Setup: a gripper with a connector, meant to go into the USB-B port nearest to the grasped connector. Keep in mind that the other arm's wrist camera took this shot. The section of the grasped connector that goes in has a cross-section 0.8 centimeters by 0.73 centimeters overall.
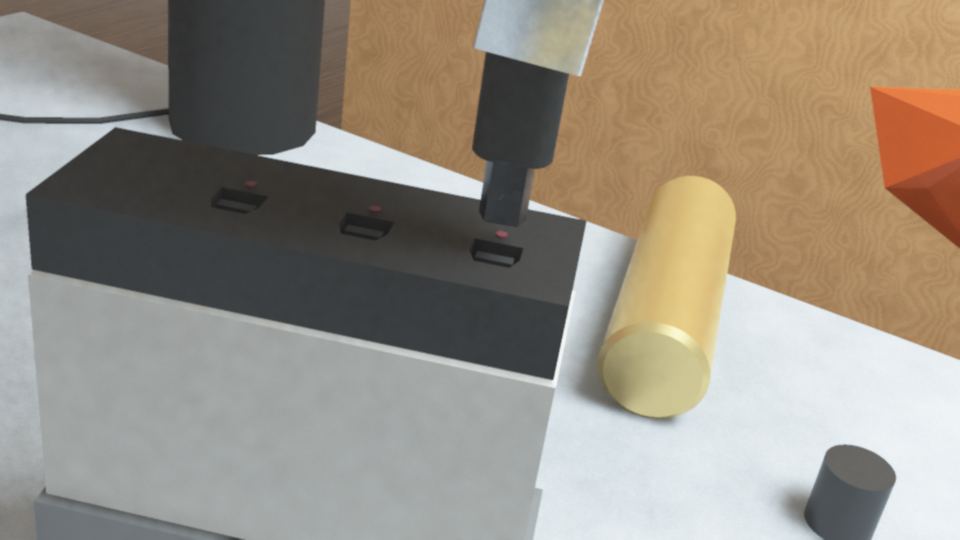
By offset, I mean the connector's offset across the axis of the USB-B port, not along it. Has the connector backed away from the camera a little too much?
Yes
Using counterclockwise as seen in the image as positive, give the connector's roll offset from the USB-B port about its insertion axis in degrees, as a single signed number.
4
